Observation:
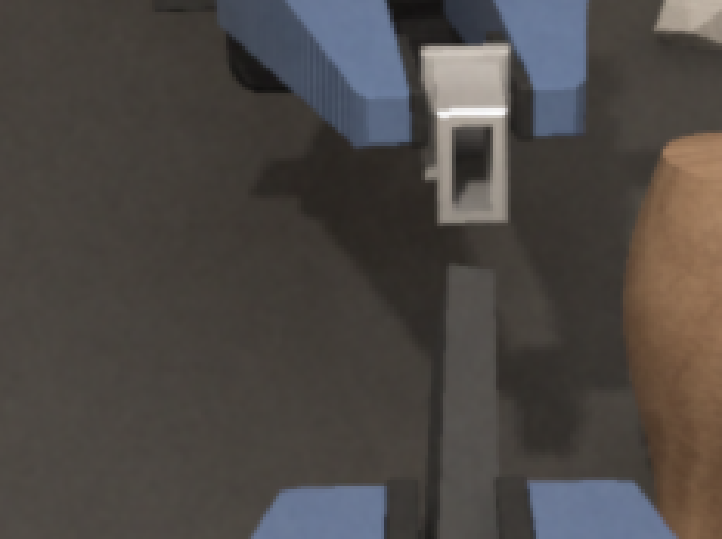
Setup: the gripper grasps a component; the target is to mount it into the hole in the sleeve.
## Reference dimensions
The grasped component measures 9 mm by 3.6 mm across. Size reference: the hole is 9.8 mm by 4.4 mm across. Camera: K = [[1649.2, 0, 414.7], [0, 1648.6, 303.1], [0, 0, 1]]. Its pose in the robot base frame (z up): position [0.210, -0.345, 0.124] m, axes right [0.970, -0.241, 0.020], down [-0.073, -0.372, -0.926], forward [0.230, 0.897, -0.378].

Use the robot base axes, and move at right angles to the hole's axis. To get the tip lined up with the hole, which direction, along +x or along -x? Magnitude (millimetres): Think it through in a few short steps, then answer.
Move right ≈ 2.2 mm, along [0.96, -0.24, 0.12]
Move to the far side ≈ 4.4 mm, along [0.12, -0.03, -0.99]
x: 2.2 × 0.96 + 4.4 × 0.12 = 2.6 mm
So: 2.6 mm +x
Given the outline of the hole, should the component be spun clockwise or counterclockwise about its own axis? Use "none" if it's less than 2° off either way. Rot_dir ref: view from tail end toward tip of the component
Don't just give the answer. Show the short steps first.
Across its tip, its midline runs from (440, 315) to (484, 321)
Matched to the hole, that would run from (439, 318) to (485, 318)
So it's rolled about 10° clockwise
So: Counterclockwise
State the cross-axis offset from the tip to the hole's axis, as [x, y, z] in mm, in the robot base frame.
[2.6, -0.6, -4.1]
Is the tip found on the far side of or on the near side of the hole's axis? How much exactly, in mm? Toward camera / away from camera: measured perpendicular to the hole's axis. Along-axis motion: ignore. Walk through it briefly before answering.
Tip at (462, 318), hole at (472, 169)
Gap along the axis ≈ 51.9 mm
Pushed straight in, it lands at (448, 132)
Its miss has a component of 38.5 px to the near side
Scale that way ≈ 8.83 px/mm
Offset = 38.5 / 8.83 = 4.4 mm
So: 4.4 mm to the near side
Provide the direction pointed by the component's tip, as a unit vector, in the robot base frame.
[0.27, 0.96, 0.07]
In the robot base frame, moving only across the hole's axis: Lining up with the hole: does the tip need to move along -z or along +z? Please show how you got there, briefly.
Move right ≈ 2.2 mm, along [0.96, -0.24, 0.12]
Move to the far side ≈ 4.4 mm, along [0.12, -0.03, -0.99]
z: 2.2 × 0.12 + 4.4 × -0.99 = -4.1 mm
So: -z
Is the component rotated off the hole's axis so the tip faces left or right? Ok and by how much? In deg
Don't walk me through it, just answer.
2° right
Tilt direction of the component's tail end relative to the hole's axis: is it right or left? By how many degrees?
2° left
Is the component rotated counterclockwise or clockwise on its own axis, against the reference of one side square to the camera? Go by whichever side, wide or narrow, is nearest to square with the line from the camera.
Clockwise
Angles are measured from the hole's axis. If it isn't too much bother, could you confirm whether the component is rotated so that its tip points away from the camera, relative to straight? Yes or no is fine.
No
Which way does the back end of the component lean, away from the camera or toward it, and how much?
Away from the camera, 4 degrees.
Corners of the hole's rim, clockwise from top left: (451, 126), (492, 125), (492, 210), (453, 211)
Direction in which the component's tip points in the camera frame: [0.03, -0.44, 0.90]
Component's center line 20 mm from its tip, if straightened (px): (470, 432)
